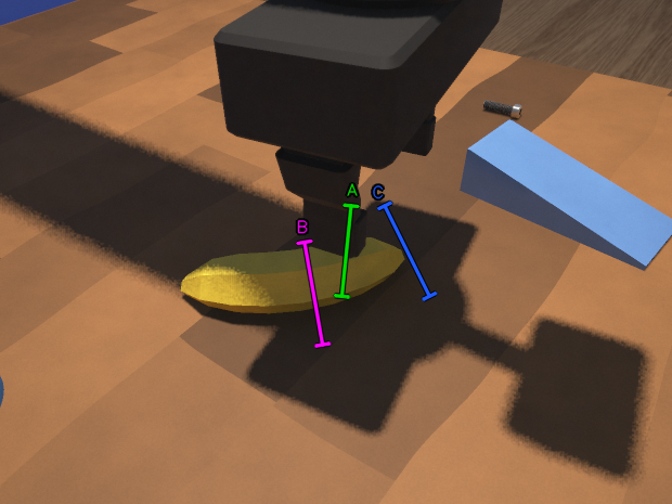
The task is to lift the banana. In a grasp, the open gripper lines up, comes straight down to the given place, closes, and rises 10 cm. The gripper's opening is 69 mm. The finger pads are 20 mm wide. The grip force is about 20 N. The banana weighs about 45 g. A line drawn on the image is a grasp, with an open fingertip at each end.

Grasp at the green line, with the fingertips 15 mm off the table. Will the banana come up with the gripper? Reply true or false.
false
